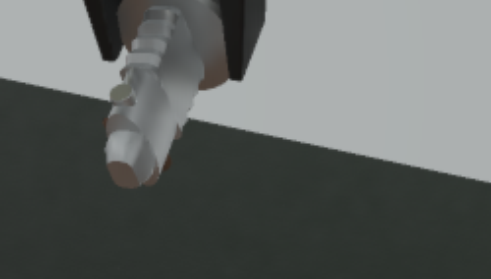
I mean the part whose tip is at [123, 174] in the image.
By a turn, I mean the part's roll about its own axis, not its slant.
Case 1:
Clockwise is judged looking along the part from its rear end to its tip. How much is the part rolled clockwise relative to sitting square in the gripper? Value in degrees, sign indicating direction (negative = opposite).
11
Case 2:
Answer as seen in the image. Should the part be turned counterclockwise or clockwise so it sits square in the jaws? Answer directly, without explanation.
Clockwise
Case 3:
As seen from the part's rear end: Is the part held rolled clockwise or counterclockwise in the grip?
Clockwise
